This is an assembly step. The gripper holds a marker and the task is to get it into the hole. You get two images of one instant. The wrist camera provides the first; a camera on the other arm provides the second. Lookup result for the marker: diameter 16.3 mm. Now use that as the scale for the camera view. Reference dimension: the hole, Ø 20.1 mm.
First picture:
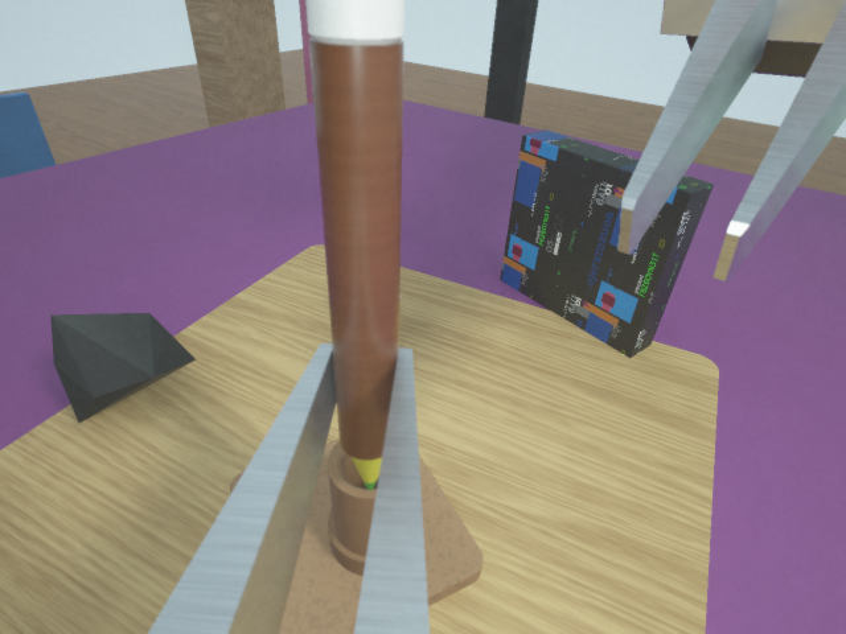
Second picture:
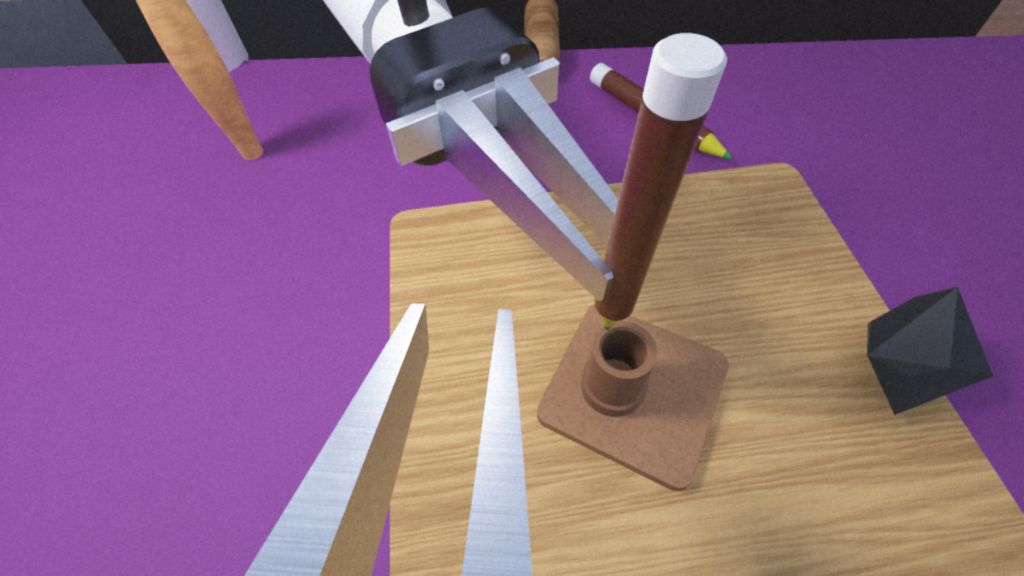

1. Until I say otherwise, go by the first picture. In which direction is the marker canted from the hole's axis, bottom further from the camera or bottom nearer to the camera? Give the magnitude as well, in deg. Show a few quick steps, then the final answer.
Bottom at (370, 488)
50 mm back along its center line: (366, 359)
If it were straight, that would be at (366, 364)
The difference has a component of 4.6 px further from the camera
At about 2.61 px/mm, that's 4.6 / 2.61 = 1.8 mm
Its top leans asin(1.8 / 50) = 2° that way, so its bottom points nearer to the camera
=> Nearer, 2°

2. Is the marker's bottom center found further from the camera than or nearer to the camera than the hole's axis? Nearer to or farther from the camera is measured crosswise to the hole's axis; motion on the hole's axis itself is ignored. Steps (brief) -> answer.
The first picture: bottom at (370, 488), hole at (371, 460)
The second picture: bottom at (606, 328), hole at (624, 348)
Let g be the gap along the axis, d the offset away from the first picture's camera, and s the offset to the right in the first picture
s ≈ -0.7 mm
In the first picture it looks -8.1 mm out along the axis: 0.63 g + 0.78 d = -8.1
In the second picture it looks 6.2 mm out along the axis: 0.48 g - 0.4 d - 0.78 s = 6.2
Solving: g = 1.9 mm, d = -11.9 mm
=> Nearer
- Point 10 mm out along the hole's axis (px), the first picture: (371, 440)
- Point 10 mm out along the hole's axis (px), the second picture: (627, 338)
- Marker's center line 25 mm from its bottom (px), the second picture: (615, 299)
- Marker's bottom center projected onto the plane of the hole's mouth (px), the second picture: (606, 330)
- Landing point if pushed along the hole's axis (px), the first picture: (370, 492)

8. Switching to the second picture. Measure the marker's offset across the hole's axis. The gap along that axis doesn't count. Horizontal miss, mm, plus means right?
-9.9 mm
